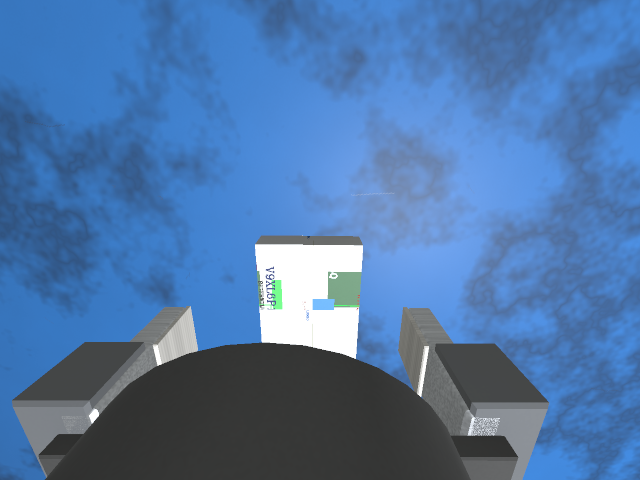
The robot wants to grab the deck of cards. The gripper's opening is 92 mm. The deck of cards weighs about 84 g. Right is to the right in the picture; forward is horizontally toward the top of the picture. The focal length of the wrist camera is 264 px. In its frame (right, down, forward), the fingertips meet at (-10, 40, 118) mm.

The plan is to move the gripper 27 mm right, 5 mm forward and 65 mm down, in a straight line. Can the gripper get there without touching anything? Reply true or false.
false
